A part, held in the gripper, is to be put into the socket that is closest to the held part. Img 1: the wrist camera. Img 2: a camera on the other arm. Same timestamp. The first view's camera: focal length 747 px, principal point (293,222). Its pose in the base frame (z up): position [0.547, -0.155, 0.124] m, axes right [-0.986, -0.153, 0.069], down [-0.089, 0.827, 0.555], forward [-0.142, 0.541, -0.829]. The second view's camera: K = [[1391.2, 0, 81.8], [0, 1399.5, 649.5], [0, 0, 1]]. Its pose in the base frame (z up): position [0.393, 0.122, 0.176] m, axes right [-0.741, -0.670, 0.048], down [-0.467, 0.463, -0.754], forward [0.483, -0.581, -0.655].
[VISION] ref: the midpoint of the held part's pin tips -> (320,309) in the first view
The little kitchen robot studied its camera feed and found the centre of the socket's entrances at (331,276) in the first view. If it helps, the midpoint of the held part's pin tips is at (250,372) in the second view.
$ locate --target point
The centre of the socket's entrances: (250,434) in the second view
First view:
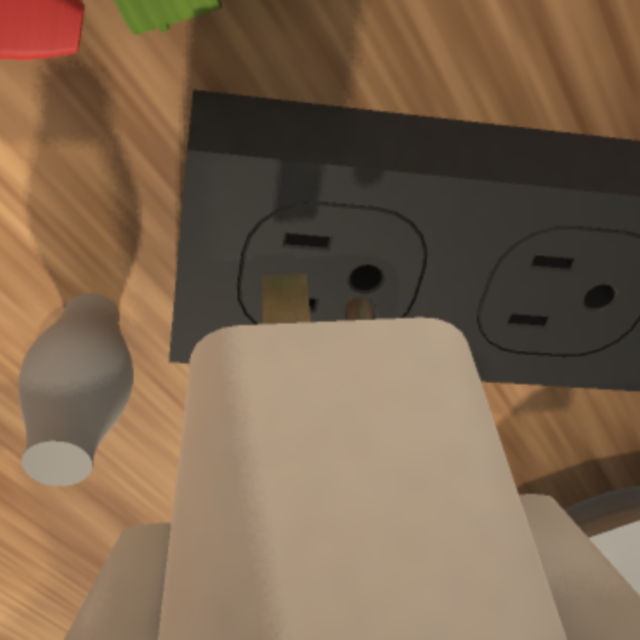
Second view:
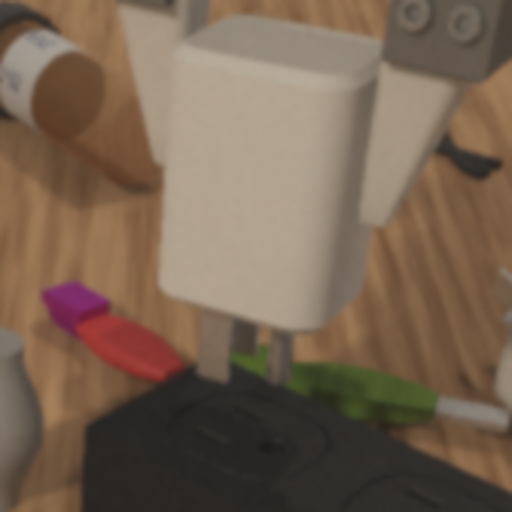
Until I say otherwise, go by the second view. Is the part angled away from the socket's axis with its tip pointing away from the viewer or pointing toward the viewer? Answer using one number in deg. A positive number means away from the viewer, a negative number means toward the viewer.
-1

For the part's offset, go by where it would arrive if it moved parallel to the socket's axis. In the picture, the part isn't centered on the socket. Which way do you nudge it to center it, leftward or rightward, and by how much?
Rightward, 1.6 mm

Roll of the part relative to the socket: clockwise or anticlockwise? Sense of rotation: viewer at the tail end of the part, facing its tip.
anticlockwise

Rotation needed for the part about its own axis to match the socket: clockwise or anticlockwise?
clockwise

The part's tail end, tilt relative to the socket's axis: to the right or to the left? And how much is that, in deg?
2 degrees left

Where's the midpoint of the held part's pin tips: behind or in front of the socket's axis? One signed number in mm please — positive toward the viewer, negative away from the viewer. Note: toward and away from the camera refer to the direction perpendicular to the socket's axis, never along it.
-3.9
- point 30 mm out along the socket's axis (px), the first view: (357,417)
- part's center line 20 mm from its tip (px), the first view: (330,411)
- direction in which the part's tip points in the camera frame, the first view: [-0.03, -0.55, 0.84]
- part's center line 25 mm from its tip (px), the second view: (264,251)
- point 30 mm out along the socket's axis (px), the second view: (270,295)
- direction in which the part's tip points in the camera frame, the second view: [-0.02, 0.77, 0.64]
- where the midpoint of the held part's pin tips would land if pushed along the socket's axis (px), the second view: (243,423)
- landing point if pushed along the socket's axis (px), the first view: (313,263)

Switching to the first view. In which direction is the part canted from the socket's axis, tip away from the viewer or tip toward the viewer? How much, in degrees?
1 degree away

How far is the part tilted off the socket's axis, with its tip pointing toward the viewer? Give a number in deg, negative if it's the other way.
-1
